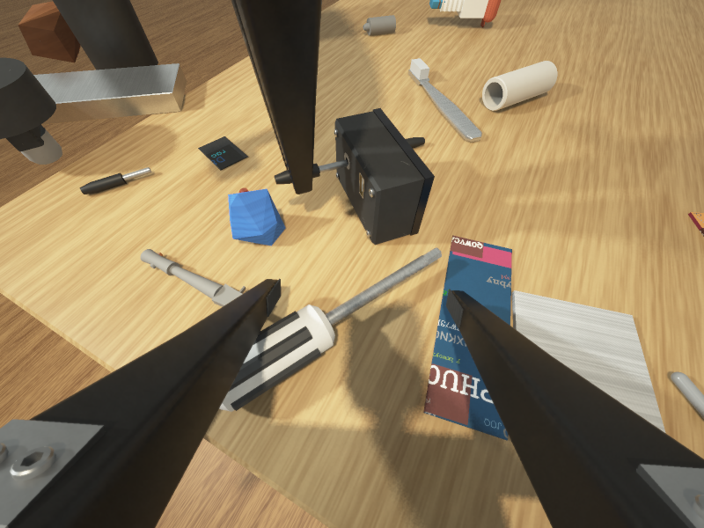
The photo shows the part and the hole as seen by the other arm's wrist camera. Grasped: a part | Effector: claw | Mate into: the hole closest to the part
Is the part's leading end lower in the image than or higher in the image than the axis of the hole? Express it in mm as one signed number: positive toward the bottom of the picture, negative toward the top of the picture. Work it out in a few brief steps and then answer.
Tip at [347, 162], hole at [347, 161]
Gap along the axis ≈ 0.4 mm
Pushed straight in, it lands at [347, 162]
Its miss has a component of 1.7 px toward the bottom of the picture
Scale that way ≈ 1.78 px/mm
Offset = 1.7 / 1.78 = 1.0 mm
Final answer: +1.0
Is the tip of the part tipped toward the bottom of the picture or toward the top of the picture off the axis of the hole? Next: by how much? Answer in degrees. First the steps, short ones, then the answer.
Tip at [347, 162]
30 mm back along its center line: [297, 174]
If it were straight, that would be at [297, 174]
The difference has a component of 0.0 px toward the bottom of the picture
At about 1.85 px/mm, that's 0.0 / 1.85 = 0.0 mm
Its tail end leans asin(0.0 / 30) = 0° that way
Final answer: 0 degrees
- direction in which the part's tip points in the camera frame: [0.93, -0.29, 0.21]
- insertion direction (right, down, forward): [0.93, -0.29, 0.21]
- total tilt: 0 degrees
